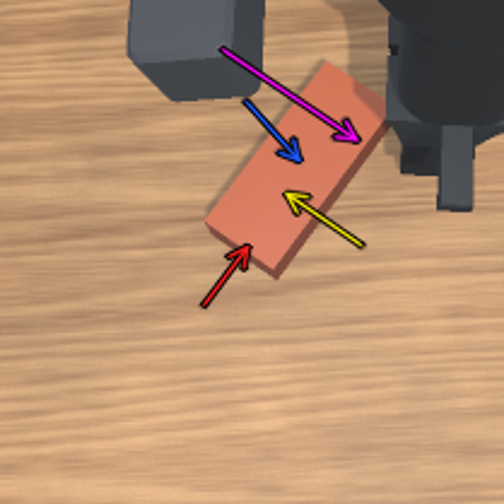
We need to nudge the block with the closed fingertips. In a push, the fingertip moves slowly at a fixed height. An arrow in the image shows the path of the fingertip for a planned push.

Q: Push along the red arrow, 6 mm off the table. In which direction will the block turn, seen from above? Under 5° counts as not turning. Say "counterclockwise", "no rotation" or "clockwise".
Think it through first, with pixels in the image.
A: The push goes from (203, 305) to (247, 247).
In the image, it goes mostly up.
The center of mass is at (301, 171).
The push's line passes through the center of mass.
Pushing up, through the center of mass, slides it with almost no turn.
Answer: no rotation
